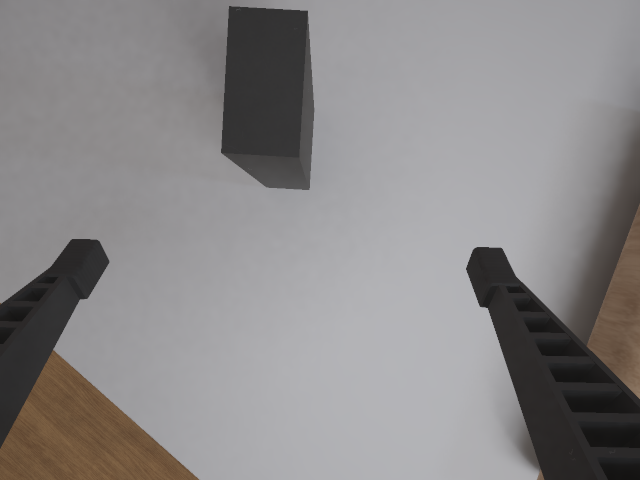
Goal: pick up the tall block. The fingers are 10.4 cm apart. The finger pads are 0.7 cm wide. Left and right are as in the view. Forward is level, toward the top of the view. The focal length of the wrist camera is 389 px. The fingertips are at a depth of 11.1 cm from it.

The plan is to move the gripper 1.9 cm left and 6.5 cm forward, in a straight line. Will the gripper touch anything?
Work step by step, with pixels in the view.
Path of the gripper's tip: (286, 254) to (218, 24)
Height above the table: 8.7 cm to 8.7 cm
Nothing is in the way.
Answer: No.
